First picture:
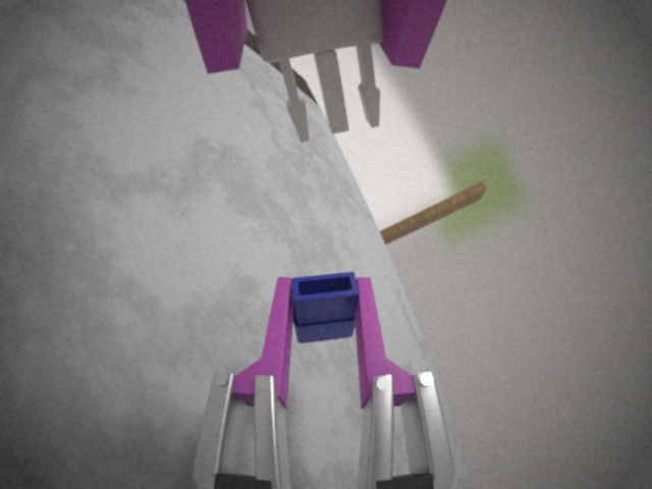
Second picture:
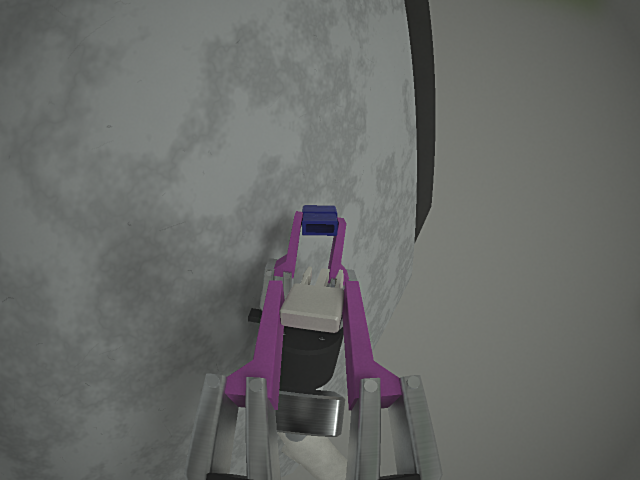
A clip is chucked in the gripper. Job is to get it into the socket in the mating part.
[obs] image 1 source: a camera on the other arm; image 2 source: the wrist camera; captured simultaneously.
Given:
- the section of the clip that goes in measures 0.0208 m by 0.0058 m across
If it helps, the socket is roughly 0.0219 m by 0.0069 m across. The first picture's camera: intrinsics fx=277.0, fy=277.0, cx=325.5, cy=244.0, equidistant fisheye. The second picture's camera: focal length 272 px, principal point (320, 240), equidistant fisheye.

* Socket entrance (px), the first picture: (325, 285)
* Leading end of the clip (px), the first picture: (338, 128)
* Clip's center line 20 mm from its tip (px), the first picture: (323, 47)
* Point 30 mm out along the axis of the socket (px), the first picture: (326, 234)
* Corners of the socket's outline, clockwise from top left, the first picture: (297, 281), (349, 275), (352, 289), (299, 295)
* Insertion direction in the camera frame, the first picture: [-0.02, 0.67, 0.74]
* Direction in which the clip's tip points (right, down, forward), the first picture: [0.18, 0.64, 0.75]
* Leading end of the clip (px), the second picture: (325, 273)
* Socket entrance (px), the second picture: (319, 228)
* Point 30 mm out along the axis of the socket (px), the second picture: (320, 243)
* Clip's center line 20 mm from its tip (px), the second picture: (318, 293)
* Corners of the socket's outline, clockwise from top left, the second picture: (305, 224), (334, 224), (334, 232), (305, 232)
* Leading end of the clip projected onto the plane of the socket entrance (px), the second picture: (322, 230)
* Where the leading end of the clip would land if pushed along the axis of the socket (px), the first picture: (330, 287)
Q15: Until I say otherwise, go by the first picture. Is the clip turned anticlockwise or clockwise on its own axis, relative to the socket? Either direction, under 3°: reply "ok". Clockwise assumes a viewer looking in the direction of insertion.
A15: ok
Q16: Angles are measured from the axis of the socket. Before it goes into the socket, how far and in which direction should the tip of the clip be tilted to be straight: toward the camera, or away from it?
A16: 2° toward the camera
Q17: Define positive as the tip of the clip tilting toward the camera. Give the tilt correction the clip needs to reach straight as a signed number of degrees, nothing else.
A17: 2
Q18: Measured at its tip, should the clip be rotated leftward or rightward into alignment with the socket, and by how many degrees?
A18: Leftward, 11°
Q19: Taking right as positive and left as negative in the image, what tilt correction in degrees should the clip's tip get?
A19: -11°
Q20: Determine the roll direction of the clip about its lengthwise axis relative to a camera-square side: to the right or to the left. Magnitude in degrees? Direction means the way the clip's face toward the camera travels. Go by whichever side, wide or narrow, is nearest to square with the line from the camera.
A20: 6° right
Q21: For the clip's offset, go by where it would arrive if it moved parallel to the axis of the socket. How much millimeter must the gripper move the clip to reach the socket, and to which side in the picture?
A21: 2.2 mm to the left
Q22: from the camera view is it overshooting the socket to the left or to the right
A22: to the right
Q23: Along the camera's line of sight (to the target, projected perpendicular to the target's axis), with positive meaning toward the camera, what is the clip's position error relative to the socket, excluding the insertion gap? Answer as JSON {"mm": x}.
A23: {"mm": 1.0}
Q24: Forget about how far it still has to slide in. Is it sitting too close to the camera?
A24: Yes
